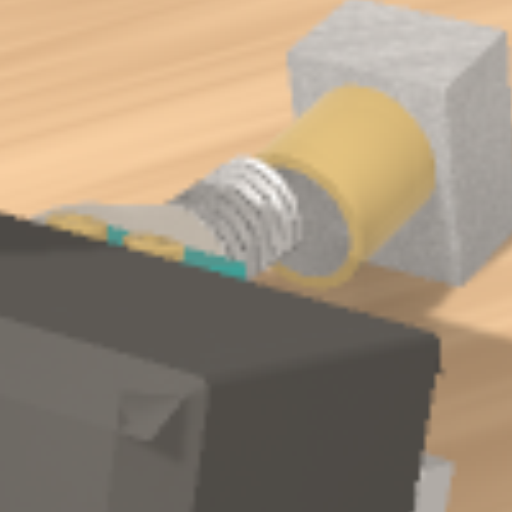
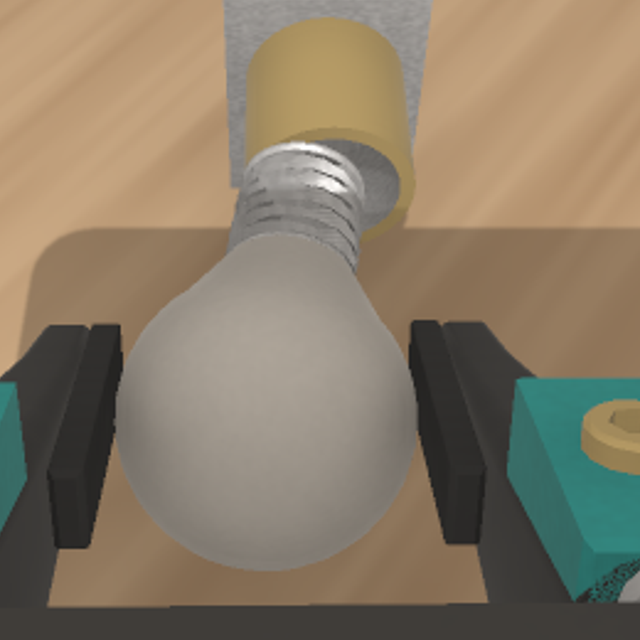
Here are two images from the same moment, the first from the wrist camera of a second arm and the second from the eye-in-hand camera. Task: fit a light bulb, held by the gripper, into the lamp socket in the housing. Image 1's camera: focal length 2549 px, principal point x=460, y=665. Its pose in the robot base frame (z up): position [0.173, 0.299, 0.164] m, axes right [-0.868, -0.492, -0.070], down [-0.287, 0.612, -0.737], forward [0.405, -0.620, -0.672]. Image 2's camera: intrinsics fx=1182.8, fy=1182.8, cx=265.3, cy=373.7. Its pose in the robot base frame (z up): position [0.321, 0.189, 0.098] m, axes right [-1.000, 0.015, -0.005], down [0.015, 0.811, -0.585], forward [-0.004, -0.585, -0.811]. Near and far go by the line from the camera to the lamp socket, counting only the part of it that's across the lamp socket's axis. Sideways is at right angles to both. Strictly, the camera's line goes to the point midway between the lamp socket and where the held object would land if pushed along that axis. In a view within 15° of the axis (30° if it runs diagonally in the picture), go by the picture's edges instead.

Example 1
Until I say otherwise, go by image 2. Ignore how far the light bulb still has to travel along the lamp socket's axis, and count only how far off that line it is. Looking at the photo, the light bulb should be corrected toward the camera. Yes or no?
No
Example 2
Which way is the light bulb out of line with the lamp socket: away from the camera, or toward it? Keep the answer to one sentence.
It is out of line toward the camera.
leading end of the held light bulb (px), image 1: x=263, y=204
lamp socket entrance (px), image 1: x=296, y=222
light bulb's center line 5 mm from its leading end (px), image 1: x=232, y=225
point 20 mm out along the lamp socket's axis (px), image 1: x=192, y=319
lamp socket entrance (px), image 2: x=330, y=191
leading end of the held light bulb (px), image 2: x=303, y=185
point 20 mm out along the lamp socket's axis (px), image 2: x=339, y=357
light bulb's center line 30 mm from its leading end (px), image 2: x=260, y=454
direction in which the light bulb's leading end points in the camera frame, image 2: [0.13, -0.80, 0.58]
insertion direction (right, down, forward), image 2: [-0.01, -0.81, 0.59]
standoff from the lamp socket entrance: 2.0 mm
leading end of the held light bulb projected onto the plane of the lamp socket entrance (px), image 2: x=303, y=170
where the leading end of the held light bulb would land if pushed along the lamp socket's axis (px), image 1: x=273, y=195
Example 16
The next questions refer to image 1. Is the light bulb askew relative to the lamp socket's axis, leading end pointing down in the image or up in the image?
down
